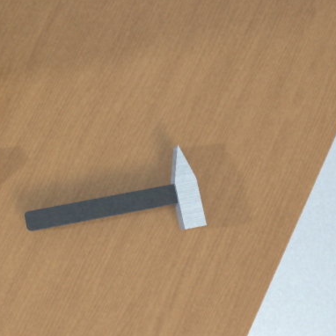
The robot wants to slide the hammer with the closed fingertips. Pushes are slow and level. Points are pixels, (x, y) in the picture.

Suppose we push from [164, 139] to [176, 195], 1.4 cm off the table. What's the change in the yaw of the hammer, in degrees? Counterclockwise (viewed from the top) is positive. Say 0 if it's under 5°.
0
